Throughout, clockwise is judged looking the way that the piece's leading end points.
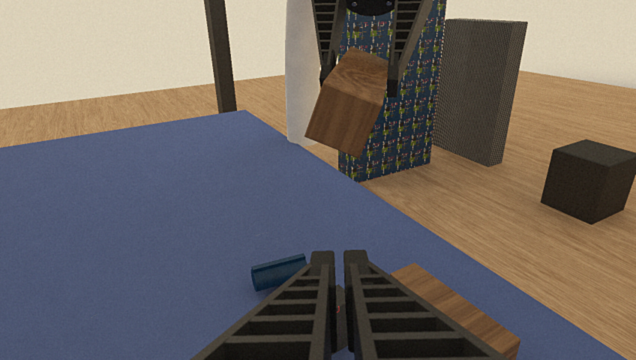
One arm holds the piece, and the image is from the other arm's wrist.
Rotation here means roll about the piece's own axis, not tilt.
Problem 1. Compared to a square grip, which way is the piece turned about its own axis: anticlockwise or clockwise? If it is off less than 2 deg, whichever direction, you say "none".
anticlockwise

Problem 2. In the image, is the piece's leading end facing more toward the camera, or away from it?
toward

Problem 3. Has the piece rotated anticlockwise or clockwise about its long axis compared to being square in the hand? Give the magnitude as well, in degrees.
anticlockwise, 21 deg
